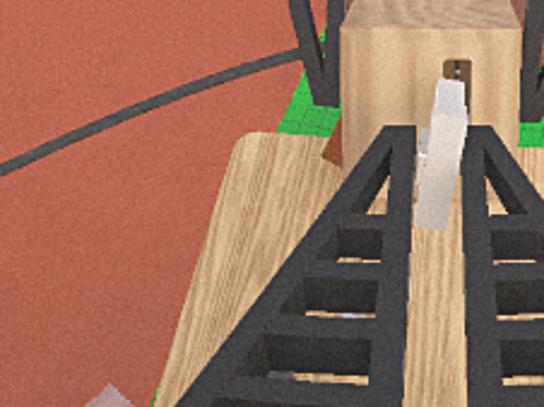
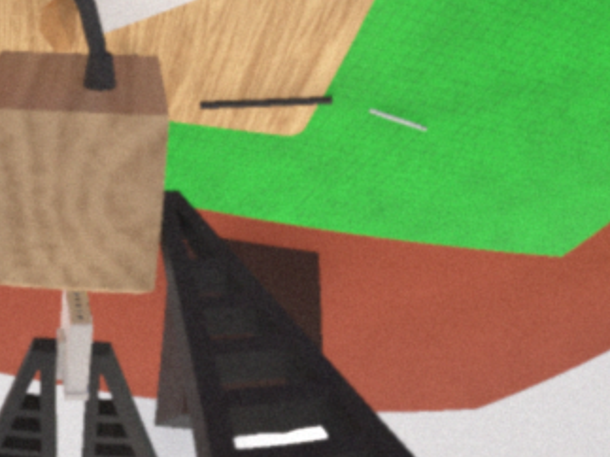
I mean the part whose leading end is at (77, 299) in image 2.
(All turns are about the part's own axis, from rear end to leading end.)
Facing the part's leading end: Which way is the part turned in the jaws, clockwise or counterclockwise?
counterclockwise
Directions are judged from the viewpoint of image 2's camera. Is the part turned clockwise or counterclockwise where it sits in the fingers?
counterclockwise
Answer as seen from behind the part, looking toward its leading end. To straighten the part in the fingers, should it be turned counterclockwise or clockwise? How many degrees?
10° counterclockwise
